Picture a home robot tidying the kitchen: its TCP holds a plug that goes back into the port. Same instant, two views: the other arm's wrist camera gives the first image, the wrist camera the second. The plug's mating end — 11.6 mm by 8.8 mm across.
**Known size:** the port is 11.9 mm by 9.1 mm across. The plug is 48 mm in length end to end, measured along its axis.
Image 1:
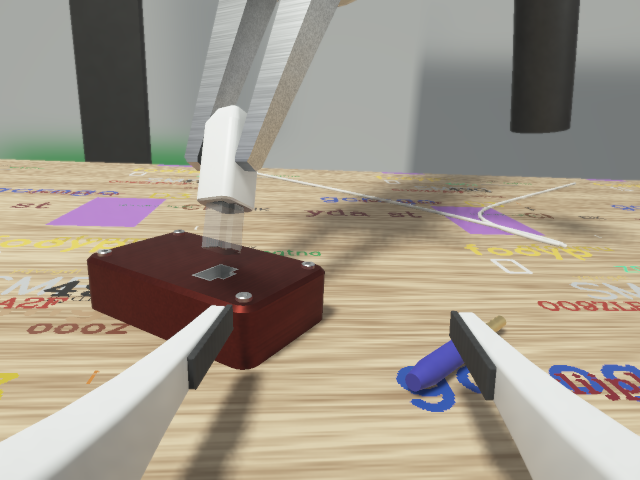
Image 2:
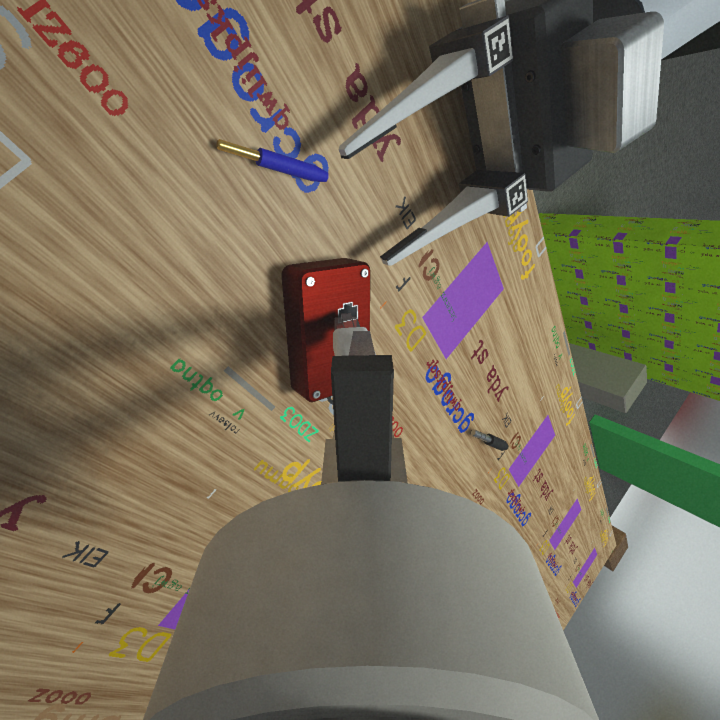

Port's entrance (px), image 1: (215, 272)
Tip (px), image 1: (221, 251)
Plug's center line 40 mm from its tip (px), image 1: (232, 136)
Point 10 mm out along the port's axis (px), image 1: (215, 241)
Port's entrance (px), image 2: (347, 314)
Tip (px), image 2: (345, 322)
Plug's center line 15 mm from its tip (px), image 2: (350, 338)
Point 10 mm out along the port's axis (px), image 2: (359, 318)
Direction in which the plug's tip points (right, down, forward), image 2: [-0.17, -0.61, 0.78]
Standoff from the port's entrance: 0.51 cm
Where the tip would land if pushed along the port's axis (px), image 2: (339, 320)
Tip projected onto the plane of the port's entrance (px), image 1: (221, 266)
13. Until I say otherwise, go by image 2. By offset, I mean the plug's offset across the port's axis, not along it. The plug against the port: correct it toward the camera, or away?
away
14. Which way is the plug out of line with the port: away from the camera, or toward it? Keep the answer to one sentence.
It is out of line toward the camera.
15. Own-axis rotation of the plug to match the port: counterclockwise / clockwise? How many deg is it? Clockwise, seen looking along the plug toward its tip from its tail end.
Clockwise, 3 deg
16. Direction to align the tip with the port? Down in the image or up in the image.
Up
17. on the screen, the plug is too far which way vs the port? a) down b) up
a
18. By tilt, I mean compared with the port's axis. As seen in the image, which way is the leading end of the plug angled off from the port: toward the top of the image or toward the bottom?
top
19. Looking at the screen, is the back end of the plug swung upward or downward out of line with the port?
downward
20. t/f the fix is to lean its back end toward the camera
false
